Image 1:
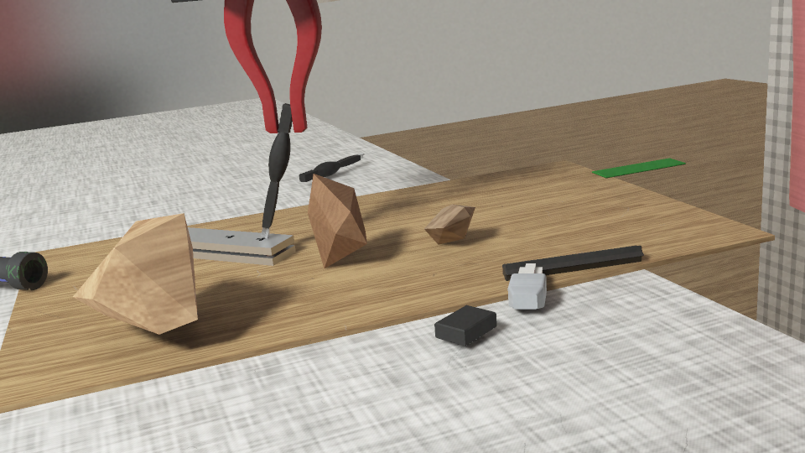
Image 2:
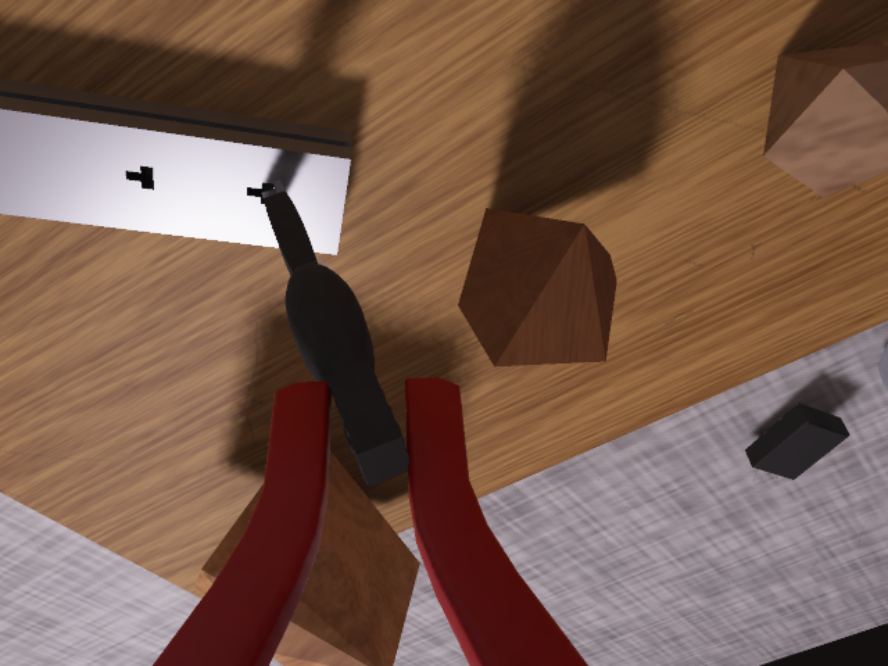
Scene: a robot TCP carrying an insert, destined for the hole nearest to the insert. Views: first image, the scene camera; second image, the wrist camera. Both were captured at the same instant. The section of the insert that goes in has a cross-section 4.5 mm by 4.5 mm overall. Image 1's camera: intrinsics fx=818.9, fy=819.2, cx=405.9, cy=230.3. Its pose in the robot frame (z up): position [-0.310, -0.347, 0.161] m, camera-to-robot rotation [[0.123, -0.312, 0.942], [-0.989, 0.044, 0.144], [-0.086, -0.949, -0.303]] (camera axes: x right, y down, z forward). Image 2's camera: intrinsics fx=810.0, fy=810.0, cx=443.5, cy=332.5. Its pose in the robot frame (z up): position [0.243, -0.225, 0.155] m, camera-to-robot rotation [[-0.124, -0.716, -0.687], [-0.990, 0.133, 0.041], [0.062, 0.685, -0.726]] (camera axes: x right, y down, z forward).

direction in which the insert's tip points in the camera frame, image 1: [-0.22, 0.95, 0.24]
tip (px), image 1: (264, 237)
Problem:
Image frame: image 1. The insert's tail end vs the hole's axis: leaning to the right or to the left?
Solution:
right
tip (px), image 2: (272, 191)
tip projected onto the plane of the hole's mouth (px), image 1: (264, 238)
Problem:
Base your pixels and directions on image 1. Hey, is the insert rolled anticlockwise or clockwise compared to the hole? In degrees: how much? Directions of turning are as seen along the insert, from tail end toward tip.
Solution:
21 degrees anticlockwise
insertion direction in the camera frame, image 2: [-0.06, -0.69, 0.73]
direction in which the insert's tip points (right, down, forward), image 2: [-0.33, -0.55, 0.77]
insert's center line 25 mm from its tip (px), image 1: (271, 198)
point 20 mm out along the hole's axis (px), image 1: (255, 207)
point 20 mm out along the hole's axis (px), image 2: (249, 252)
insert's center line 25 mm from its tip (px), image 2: (296, 248)
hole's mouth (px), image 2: (260, 193)
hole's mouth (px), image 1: (260, 239)
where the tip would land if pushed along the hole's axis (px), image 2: (273, 189)
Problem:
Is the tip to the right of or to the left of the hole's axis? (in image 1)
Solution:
right
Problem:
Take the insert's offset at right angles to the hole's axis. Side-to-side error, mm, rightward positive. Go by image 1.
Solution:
2.8 mm
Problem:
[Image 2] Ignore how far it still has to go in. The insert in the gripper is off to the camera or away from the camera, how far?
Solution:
To the camera, 1.6 mm.
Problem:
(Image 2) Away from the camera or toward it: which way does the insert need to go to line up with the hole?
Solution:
away
